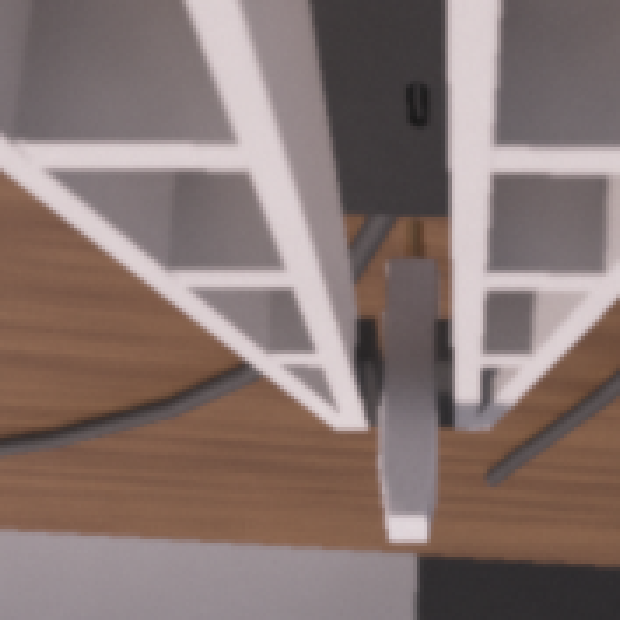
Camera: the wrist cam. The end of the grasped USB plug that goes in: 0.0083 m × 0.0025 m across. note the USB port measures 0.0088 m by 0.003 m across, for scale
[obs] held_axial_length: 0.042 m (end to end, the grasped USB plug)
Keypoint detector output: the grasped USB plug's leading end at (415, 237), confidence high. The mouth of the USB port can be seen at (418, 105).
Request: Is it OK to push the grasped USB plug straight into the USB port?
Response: Yes. It's lined up and straight, so push it straight in.

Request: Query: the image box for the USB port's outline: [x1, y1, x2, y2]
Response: [406, 82, 429, 127]

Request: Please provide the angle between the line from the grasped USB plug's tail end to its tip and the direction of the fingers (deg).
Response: 85 degrees

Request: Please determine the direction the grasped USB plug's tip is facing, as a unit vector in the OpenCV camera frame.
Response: [0.00, -0.94, 0.35]

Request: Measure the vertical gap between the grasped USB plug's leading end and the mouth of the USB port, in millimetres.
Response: 22.1 mm

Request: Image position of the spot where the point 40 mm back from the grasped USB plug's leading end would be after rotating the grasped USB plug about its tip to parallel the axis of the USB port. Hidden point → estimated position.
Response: (408, 515)

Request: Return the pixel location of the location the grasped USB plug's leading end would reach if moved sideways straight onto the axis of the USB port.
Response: (414, 237)
